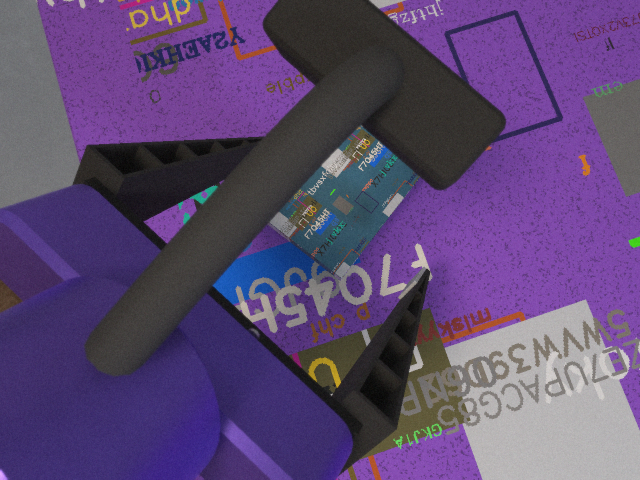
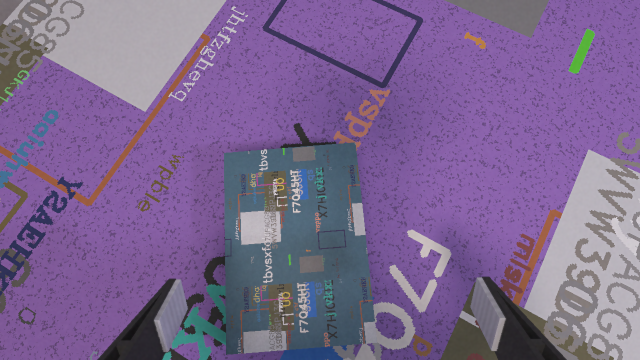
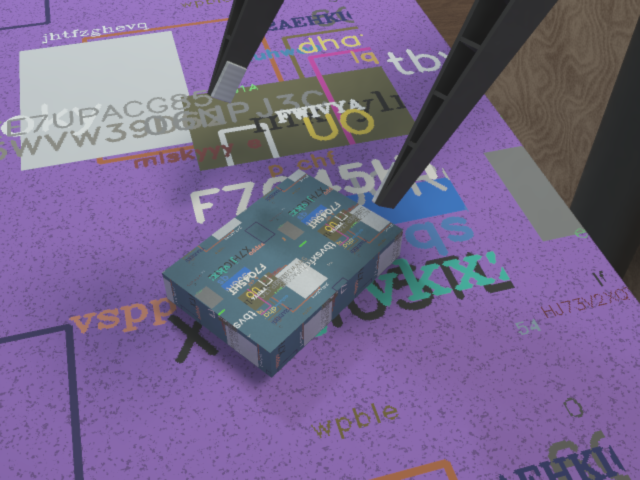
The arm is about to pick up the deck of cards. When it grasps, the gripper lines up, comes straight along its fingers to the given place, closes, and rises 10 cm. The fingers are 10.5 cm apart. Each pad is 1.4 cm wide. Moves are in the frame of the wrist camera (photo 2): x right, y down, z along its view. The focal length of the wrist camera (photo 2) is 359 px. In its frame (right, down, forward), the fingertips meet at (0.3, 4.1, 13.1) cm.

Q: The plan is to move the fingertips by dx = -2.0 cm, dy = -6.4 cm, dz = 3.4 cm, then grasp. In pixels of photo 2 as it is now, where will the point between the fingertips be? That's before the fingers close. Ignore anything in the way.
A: (283, 129)

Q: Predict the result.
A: The fingers miss it, and close on air.
